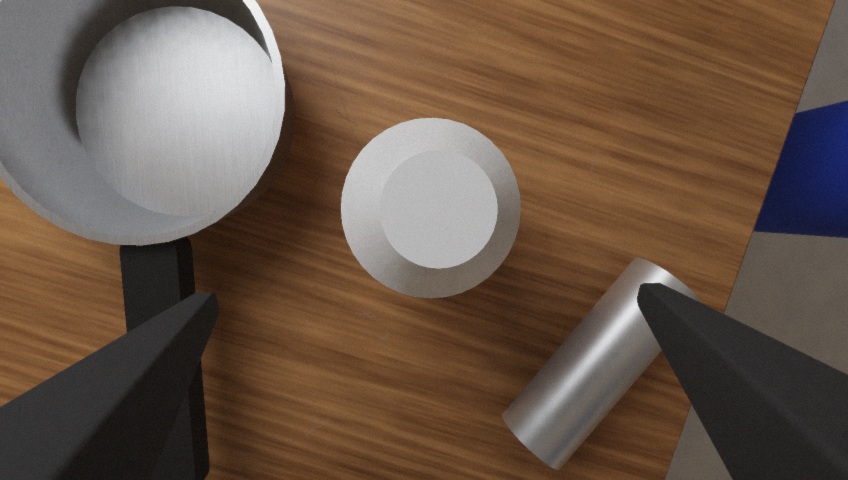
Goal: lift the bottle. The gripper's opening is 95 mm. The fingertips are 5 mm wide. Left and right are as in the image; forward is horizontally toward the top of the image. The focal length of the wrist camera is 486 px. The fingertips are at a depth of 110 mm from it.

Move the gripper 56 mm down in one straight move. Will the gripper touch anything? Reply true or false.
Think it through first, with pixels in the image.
Path of the gripper's tip: [430, 296] to [423, 266]
Height above the table: 129 mm to 73 mm
Nothing is in the way.
Answer: false

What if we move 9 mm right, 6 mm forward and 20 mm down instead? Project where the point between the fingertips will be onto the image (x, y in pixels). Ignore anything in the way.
[460, 258]

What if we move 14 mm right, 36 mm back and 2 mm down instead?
[491, 445]

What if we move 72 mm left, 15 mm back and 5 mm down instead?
[122, 357]

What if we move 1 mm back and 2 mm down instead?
[430, 297]
